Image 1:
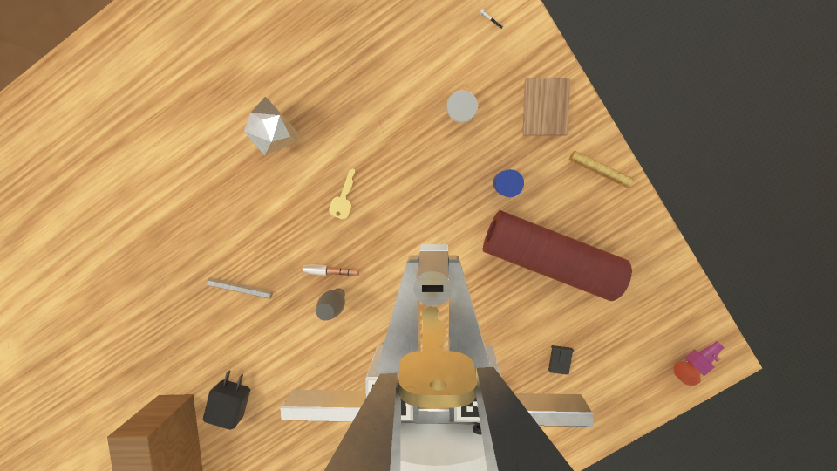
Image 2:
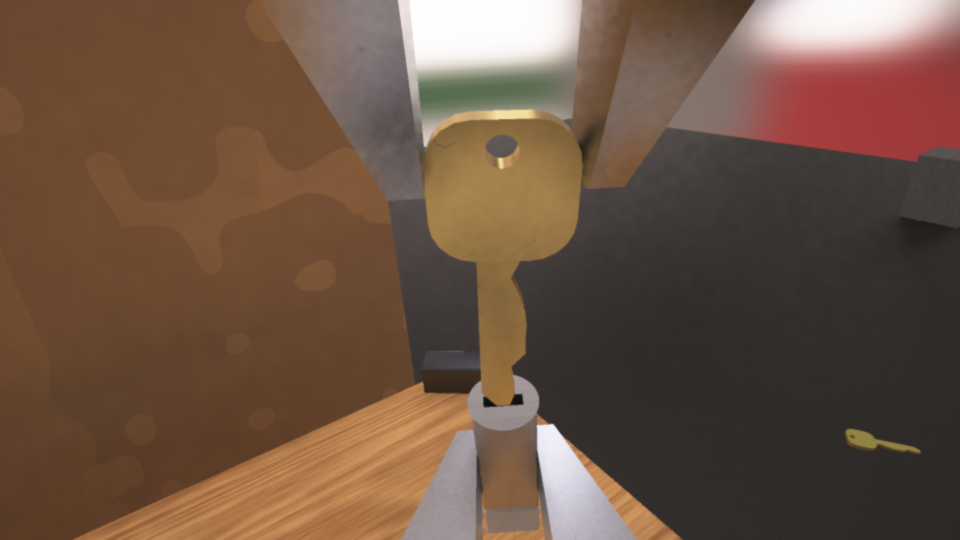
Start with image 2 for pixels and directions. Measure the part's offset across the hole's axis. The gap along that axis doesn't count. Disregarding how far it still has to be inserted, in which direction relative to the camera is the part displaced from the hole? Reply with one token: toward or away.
toward
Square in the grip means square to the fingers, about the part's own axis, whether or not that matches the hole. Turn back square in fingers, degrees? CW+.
-4°
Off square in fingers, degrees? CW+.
+4°
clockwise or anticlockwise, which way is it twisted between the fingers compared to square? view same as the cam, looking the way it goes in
clockwise
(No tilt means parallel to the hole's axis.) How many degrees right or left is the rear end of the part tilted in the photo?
3° right.
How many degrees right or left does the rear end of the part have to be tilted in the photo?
3° left.
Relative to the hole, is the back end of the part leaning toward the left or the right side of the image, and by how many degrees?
Toward the right side, 3 degrees
